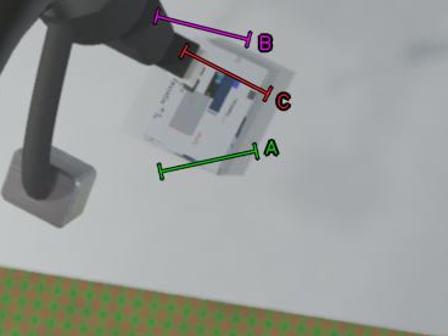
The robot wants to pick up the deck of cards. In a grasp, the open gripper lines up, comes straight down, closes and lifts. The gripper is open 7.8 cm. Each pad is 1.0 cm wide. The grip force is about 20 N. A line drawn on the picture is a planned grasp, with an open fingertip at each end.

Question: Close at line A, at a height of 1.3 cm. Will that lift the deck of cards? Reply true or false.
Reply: false
